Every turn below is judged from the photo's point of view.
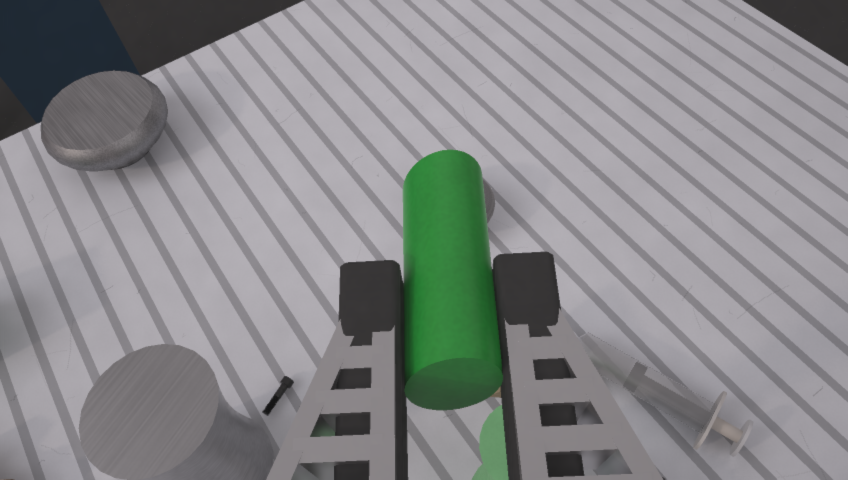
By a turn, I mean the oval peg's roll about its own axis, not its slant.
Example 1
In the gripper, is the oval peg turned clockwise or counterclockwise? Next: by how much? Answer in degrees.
17° clockwise

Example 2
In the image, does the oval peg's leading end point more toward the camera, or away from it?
away
